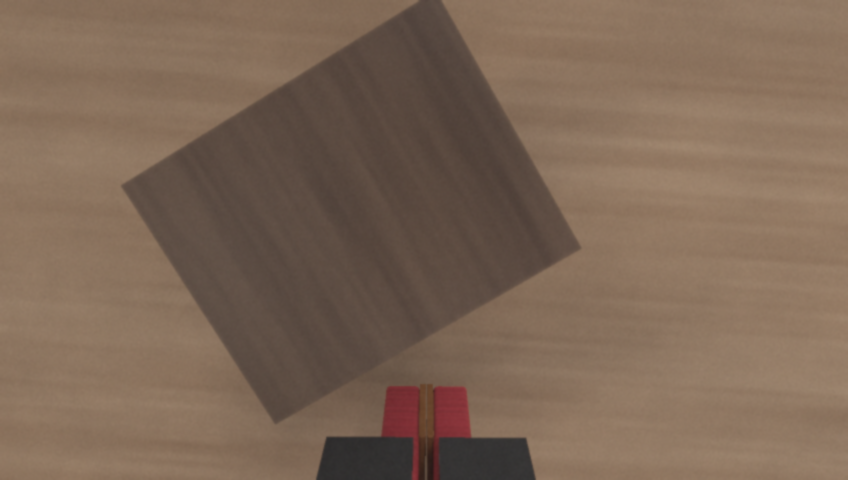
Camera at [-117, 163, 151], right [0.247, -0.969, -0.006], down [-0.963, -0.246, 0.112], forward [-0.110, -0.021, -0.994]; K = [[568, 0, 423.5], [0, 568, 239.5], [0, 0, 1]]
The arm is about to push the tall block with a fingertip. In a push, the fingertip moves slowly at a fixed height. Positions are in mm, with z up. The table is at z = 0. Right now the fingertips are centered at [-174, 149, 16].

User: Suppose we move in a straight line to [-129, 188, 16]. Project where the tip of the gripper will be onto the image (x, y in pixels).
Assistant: [311, 197]

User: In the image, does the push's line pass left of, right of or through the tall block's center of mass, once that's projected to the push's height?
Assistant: Left of it

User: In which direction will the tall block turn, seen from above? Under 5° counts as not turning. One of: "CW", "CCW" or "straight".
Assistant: CW
